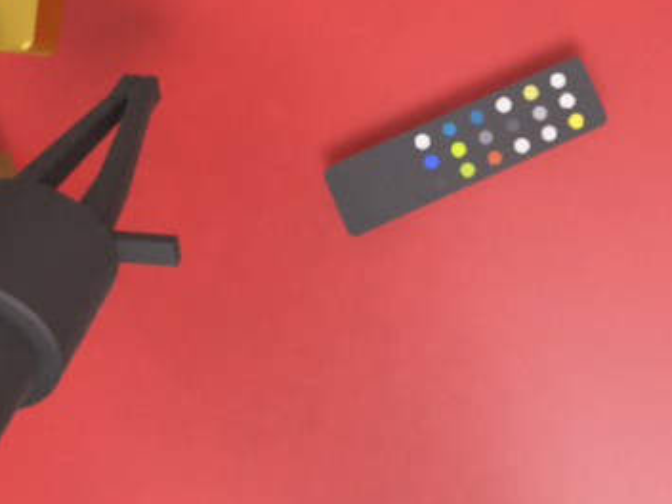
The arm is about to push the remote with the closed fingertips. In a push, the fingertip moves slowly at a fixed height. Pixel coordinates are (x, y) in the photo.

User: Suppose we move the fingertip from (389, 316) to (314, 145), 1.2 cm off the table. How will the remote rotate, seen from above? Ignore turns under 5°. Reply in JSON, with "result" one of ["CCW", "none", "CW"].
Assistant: {"result": "CW"}
